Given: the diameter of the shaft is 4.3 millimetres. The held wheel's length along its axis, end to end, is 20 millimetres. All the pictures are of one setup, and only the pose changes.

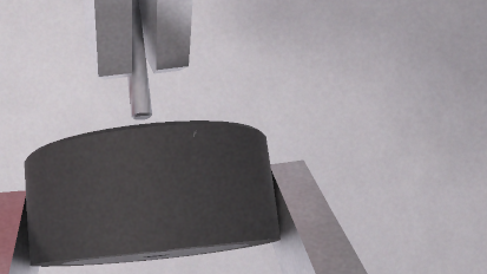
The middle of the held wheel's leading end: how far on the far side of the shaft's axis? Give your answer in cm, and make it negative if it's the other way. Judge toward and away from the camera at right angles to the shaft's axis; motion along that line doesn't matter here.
-0.4
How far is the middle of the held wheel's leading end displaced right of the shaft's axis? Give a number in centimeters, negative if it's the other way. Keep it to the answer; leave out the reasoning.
0.0
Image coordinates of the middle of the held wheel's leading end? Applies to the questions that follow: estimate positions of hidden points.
(145, 152)
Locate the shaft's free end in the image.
(142, 117)

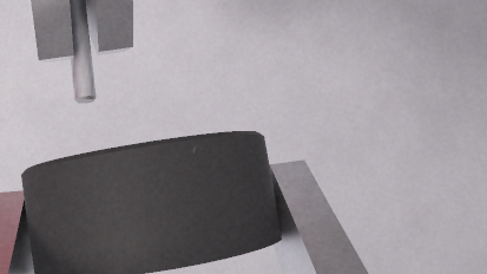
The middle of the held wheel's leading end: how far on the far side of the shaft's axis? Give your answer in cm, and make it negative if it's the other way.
-0.1
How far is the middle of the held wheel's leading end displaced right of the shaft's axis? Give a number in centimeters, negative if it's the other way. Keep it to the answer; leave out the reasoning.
+1.0
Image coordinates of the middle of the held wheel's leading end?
(142, 155)
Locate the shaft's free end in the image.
(85, 101)

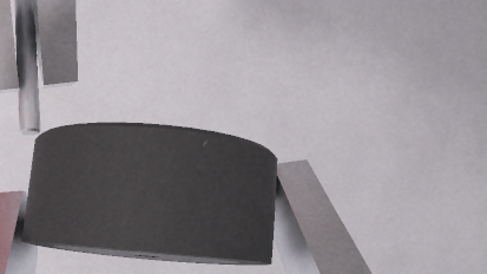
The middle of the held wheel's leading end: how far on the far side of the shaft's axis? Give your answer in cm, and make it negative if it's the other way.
-0.3
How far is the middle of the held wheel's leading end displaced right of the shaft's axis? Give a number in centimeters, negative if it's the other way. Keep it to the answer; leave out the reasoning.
+2.4
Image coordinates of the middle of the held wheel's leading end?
(156, 152)
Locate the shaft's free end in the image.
(30, 133)
